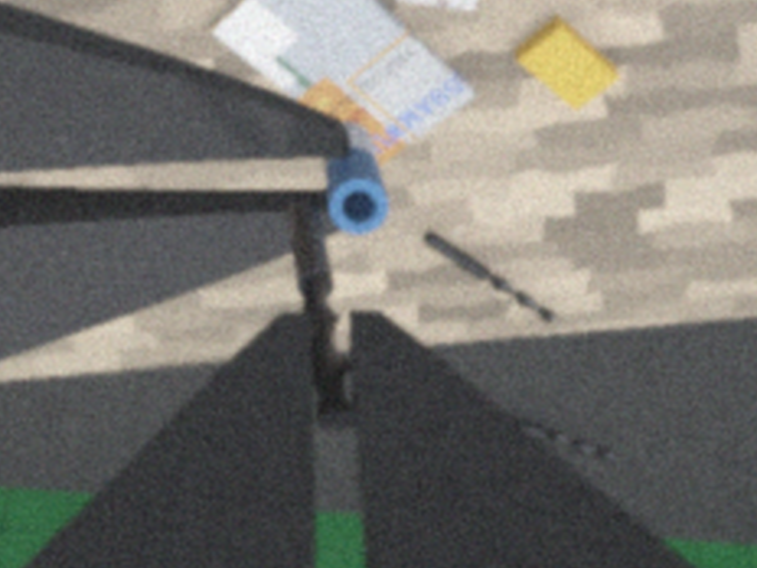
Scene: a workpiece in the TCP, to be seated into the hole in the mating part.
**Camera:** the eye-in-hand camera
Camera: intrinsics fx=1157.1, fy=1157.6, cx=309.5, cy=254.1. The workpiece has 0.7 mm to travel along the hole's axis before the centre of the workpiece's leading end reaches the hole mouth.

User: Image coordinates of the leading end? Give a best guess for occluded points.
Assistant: (303, 213)

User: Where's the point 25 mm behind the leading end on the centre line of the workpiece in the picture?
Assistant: (313, 270)

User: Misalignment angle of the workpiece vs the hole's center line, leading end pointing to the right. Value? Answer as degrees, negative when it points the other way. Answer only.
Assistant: -2.2

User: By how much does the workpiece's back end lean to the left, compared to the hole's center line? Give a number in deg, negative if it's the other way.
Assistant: -2.2

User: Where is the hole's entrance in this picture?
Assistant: (359, 207)

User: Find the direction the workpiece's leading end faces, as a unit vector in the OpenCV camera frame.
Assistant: [-0.07, -0.38, 0.92]

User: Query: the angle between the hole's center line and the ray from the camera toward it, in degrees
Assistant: 20.6

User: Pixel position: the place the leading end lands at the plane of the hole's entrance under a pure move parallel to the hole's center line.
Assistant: (303, 212)
